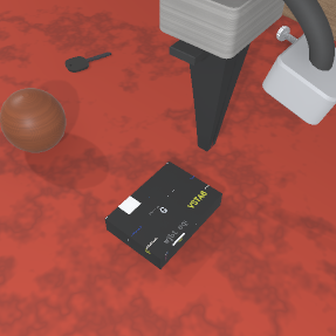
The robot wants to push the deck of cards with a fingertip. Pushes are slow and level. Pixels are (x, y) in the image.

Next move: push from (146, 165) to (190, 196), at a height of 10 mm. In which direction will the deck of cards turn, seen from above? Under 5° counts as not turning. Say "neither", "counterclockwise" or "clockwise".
clockwise
